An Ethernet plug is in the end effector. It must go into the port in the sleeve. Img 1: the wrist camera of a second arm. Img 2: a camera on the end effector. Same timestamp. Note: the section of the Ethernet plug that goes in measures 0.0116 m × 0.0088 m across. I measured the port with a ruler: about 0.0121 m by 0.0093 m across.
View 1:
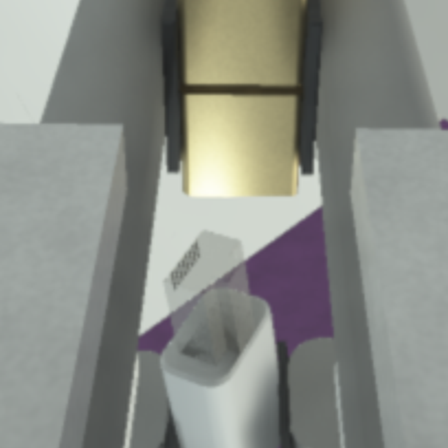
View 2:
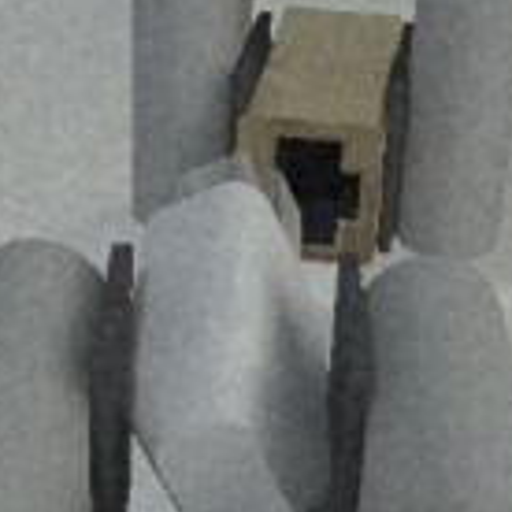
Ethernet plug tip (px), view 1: (202, 259)
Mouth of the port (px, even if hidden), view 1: (240, 158)
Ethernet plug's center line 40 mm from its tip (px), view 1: (235, 437)
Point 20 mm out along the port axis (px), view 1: (239, 265)
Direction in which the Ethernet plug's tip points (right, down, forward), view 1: [-0.12, -0.85, -0.51]
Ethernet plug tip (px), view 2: (238, 211)
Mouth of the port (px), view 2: (306, 192)
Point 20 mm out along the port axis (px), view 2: (284, 271)
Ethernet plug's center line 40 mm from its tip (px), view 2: (228, 423)
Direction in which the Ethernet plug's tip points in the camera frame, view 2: [0.01, -0.53, 0.85]
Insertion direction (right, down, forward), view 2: [0.14, -0.51, 0.85]
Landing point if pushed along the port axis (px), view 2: (259, 154)
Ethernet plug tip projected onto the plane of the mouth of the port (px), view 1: (201, 175)

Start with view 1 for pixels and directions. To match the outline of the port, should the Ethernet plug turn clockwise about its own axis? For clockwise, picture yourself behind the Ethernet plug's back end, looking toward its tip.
Yes

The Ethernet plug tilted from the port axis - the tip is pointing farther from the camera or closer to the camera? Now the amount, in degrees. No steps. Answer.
0°

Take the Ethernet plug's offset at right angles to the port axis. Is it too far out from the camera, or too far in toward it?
Too far in toward the camera, 3.6 mm.

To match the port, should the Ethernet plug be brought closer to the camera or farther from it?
Farther

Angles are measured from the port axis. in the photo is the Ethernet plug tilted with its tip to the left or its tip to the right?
left

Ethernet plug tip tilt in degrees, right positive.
-7

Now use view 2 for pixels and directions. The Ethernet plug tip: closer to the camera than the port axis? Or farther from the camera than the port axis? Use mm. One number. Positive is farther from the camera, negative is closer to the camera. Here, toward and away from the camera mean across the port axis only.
-2.4

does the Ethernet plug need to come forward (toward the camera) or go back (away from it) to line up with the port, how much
back, 2.4 mm
